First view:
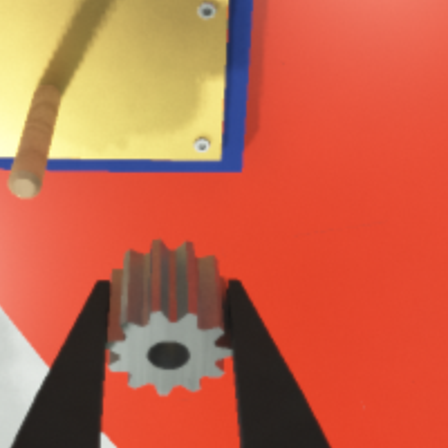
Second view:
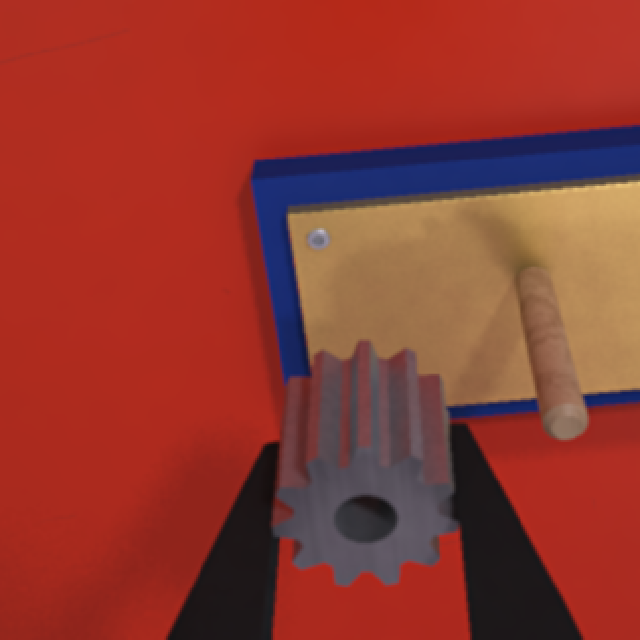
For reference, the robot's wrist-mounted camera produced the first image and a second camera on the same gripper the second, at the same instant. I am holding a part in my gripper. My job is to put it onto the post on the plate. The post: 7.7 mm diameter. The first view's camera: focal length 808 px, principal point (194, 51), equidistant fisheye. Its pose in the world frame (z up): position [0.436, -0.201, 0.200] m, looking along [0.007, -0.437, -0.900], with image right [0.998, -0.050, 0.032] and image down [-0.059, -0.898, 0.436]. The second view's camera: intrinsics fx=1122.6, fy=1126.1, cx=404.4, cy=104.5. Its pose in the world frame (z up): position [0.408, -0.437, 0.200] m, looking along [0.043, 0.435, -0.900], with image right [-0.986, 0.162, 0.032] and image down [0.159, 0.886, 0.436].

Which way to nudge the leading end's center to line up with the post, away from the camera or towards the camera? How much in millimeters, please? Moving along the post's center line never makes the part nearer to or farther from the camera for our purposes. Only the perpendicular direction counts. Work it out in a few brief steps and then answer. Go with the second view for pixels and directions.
The second view: leading end at (365, 407), post at (566, 427)
The first view: leading end at (167, 282), post at (23, 188)
Let g be the gap along the axis, d the offset away from the second view's camera, and s the offset to the right in the second view
s ≈ -31.6 mm
In the second view it looks -8.8 mm out along the axis: 0.68 g + 0.73 d + 0.09 s = -8.8
In the first view it looks 12.8 mm out along the axis: 0.6 g - 0.76 d + 0.25 s = 12.8
Solving: g = 11.1 mm, d = -18.5 mm
Answer: away, 18.5 mm
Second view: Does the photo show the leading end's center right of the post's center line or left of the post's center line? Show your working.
Leading end at (365, 407), post at (566, 427)
Gap along the axis ≈ 11.0 mm
Pushed straight on, it lands at (365, 361)
Its miss has a component of 191.3 px left
Scale that way ≈ 6.05 px/mm
Offset = 191.3 / 6.05 = 31.6 mm
Answer: left
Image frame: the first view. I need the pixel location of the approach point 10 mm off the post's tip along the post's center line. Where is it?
(17, 215)
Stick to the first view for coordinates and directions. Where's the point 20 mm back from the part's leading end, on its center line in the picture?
(168, 347)
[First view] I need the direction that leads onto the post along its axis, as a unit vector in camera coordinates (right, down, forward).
[-0.03, -0.44, 0.90]
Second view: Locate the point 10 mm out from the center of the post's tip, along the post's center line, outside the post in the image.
(576, 470)
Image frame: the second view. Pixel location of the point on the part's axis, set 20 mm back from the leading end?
(365, 506)
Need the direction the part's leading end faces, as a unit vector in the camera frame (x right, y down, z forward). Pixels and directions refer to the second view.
[-0.03, -0.44, 0.90]
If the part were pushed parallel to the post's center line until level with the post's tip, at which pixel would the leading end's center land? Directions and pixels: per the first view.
(167, 251)
